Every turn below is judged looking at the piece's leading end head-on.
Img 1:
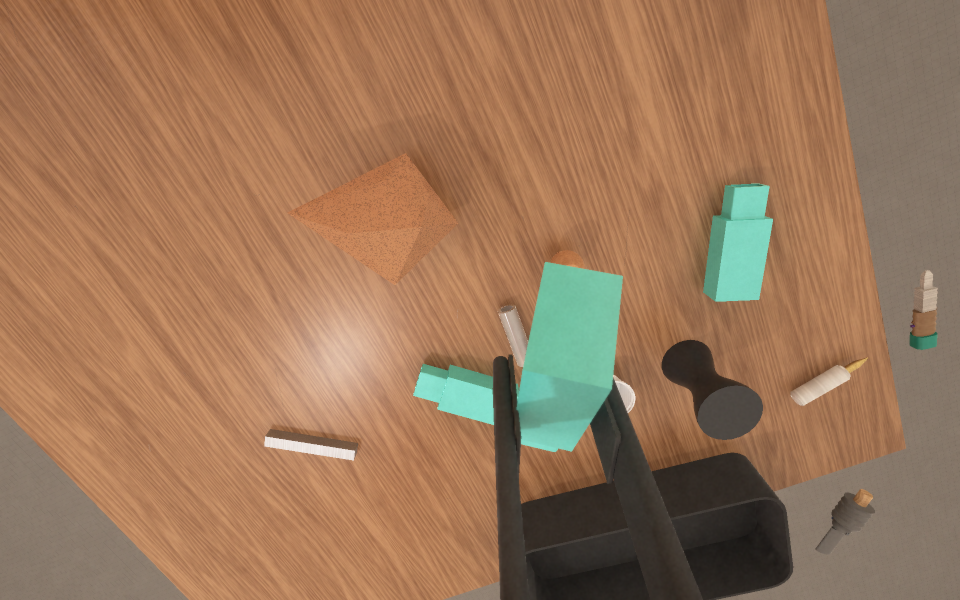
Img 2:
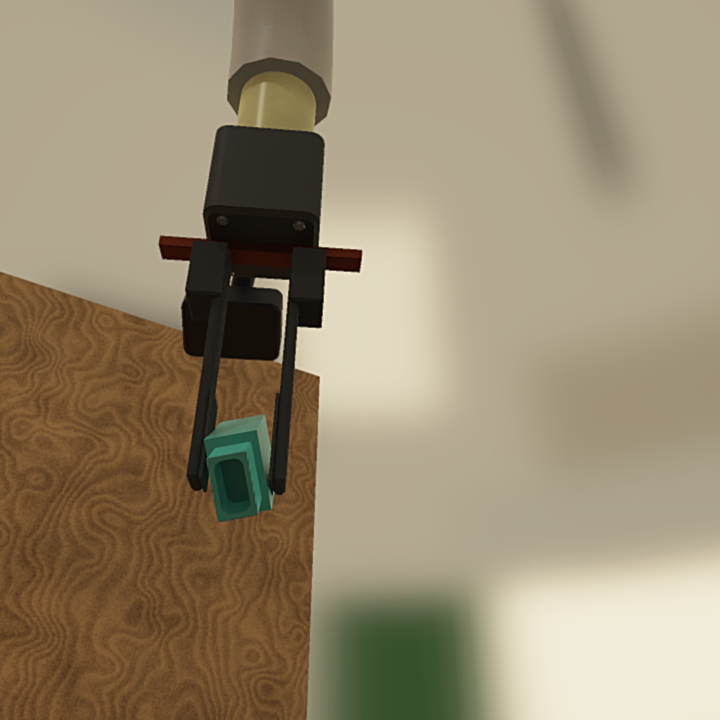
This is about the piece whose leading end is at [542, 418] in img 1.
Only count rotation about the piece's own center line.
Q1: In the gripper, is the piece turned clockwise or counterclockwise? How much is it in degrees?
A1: counterclockwise, 14 deg
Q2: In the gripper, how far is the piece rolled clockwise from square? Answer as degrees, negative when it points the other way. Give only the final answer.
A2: -14
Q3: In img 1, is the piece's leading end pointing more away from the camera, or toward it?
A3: away
